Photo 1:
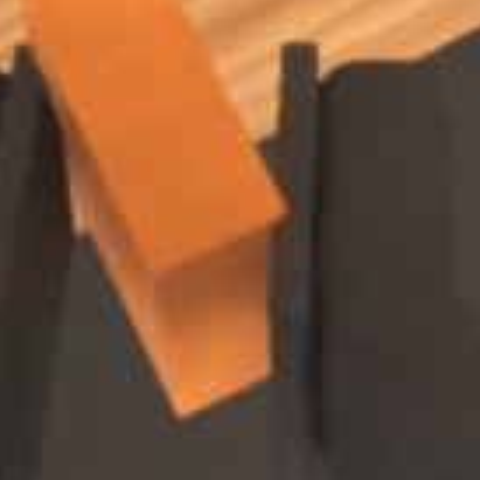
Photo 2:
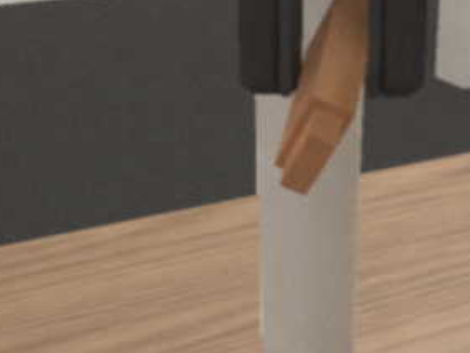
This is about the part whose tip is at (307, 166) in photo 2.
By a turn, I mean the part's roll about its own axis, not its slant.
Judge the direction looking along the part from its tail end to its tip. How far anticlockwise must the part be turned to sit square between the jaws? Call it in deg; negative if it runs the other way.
-26
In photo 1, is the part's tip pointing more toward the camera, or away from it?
away
